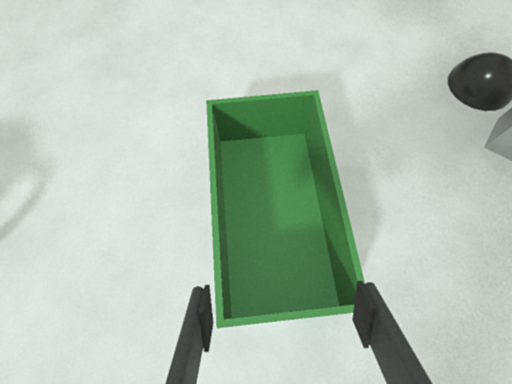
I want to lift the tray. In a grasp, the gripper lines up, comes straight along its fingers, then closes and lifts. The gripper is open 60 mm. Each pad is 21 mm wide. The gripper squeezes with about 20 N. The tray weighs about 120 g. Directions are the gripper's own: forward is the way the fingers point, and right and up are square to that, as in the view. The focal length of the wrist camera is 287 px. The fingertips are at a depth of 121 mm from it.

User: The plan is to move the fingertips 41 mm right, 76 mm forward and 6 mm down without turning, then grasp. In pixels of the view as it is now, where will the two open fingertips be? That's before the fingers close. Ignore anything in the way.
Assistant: (288, 225) and (377, 223)

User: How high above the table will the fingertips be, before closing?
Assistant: 33 mm

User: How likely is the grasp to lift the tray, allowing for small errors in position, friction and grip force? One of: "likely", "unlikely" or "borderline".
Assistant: likely

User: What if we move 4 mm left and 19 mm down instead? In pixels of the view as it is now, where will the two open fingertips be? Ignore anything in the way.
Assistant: (206, 337) and (340, 334)

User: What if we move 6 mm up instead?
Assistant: (210, 292) and (355, 289)

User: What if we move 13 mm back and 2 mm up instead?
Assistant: (207, 323) and (365, 319)

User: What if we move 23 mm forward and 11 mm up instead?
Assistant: (216, 251) and (341, 248)
